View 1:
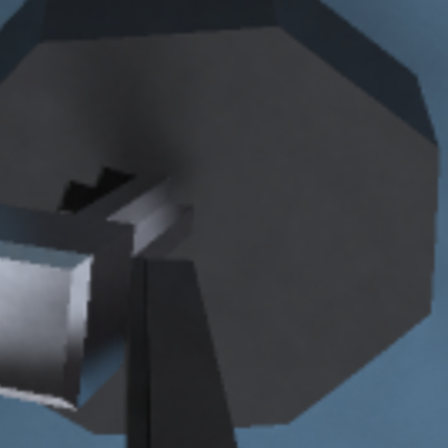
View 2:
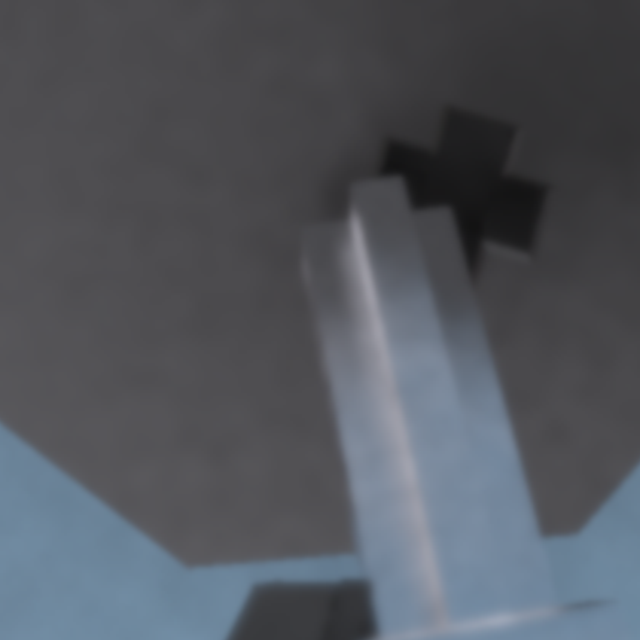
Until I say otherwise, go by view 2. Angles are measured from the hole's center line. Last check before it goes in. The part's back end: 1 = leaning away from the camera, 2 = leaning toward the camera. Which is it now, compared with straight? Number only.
1

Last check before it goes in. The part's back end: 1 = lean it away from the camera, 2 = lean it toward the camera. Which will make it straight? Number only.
2

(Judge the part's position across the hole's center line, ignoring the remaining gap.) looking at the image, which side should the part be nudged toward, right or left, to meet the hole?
right

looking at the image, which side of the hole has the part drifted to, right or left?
left

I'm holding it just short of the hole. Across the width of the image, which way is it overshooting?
To the left.

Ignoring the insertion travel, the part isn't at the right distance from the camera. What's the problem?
It's too far from the camera.

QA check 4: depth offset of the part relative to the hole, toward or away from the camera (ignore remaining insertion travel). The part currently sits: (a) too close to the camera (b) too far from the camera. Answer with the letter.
b

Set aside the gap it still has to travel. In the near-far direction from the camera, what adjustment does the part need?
Move it nearer the camera.

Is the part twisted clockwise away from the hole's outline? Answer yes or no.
No

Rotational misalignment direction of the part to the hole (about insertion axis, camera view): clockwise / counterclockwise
counterclockwise

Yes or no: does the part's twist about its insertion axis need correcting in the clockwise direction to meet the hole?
Yes

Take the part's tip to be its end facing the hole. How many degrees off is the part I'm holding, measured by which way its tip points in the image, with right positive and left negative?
-21°

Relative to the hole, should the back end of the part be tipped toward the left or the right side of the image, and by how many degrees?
Toward the left side, 21 degrees
